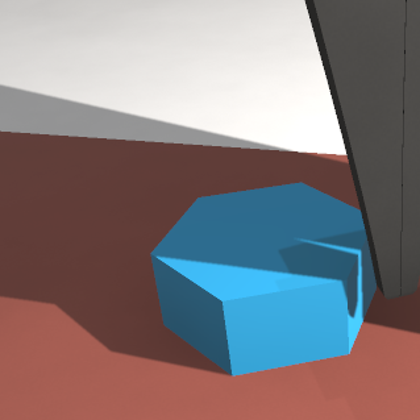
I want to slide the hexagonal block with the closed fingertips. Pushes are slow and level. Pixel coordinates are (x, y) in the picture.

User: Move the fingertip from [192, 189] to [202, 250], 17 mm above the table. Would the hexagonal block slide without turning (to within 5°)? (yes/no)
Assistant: no

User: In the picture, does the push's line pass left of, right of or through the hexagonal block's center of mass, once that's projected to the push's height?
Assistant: Left of it

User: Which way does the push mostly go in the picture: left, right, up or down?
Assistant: down
